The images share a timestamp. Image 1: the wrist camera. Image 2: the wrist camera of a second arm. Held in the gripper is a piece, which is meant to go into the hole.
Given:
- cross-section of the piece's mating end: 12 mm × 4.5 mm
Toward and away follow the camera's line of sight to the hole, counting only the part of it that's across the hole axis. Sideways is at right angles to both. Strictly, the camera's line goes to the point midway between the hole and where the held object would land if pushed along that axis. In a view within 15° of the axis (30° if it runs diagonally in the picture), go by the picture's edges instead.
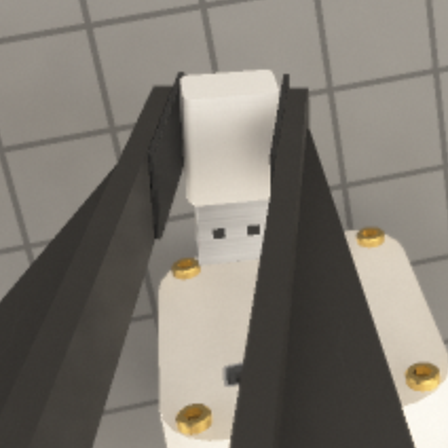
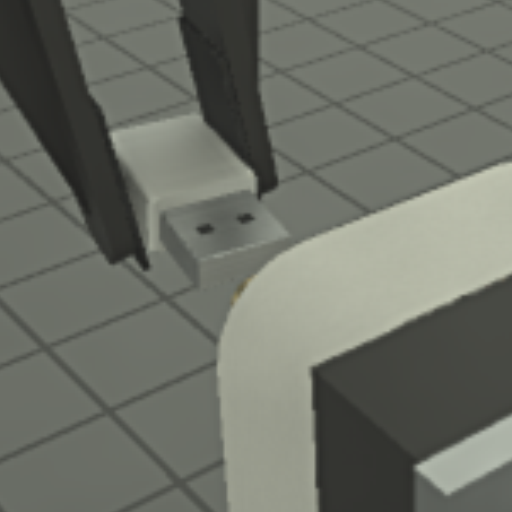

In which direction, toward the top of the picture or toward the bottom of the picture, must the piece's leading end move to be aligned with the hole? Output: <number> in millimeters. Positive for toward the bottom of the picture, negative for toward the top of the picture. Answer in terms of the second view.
-1.2
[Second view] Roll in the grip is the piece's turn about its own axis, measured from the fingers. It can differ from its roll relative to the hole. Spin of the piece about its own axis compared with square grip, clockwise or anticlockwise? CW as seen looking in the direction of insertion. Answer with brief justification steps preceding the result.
Across its tip, its midline runs from (197, 276) to (290, 250)
Square in the fingers, that would run from (198, 285) to (290, 241)
So it's rolled about 13° anticlockwise
So: anticlockwise
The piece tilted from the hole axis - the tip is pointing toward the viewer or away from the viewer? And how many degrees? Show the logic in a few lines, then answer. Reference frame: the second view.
Tip at (245, 263)
20 mm back along its center line: (179, 183)
If it were straight, that would be at (166, 198)
The difference has a component of 0.1 px toward the viewer
At about 6.17 px/mm, that's 0.1 / 6.17 = 0.0 mm
Its tail end leans asin(0.0 / 20) = 0° that way
So: 0°
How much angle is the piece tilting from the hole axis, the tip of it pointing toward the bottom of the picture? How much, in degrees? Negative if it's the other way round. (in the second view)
+7
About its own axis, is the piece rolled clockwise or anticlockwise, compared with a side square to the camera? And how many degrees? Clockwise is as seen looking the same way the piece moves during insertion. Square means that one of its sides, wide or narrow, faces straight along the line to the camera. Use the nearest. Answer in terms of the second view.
anticlockwise, 31°
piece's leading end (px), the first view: (236, 254)
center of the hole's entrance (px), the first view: (263, 369)
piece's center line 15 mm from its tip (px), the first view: (232, 171)
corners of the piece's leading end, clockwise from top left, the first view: (196, 250), (271, 242), (275, 258), (198, 266)
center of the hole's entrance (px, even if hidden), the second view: (360, 343)
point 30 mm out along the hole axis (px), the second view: (225, 233)
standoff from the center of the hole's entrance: 22.4 mm
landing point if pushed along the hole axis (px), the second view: (348, 348)
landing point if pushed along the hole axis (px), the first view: (254, 371)
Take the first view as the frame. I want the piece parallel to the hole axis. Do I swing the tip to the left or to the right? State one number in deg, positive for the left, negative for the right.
-6
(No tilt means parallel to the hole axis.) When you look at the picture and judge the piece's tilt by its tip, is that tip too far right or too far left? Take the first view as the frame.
The tip is too far left.
